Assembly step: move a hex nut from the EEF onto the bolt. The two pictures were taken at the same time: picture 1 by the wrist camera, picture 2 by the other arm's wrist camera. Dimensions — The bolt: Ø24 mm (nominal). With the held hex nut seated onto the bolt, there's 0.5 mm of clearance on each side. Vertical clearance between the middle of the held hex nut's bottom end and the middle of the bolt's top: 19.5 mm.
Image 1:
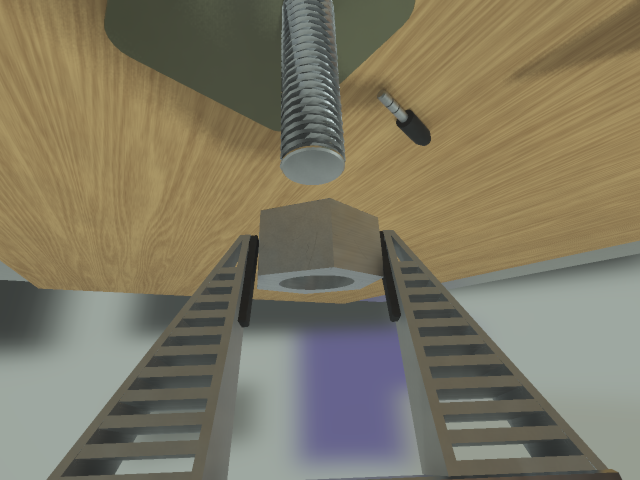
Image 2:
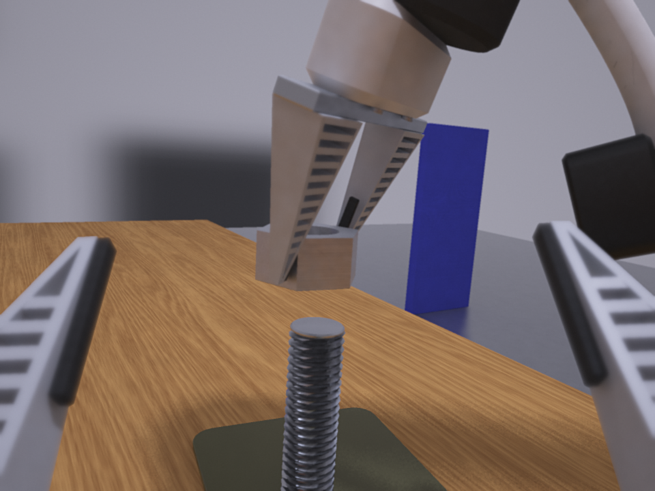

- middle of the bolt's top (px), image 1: [313, 169]
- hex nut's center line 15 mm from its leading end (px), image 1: [316, 267]
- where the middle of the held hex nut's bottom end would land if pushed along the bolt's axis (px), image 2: [304, 322]
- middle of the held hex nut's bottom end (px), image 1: [314, 226]
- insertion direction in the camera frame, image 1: [-0.04, -0.94, 0.34]
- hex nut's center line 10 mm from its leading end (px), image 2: [308, 254]
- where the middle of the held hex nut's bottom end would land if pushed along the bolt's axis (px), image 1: [313, 178]
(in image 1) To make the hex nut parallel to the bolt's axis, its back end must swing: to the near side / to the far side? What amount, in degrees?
1° to the near side
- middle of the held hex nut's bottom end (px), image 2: [307, 278]
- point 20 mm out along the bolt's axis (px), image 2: [320, 279]
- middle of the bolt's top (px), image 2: [317, 325]
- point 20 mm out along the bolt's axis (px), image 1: [314, 220]
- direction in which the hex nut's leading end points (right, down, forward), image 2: [-0.06, 0.98, 0.17]
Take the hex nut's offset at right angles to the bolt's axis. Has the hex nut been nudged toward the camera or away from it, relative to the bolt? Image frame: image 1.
Away from it
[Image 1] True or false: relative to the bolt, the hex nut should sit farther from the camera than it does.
False
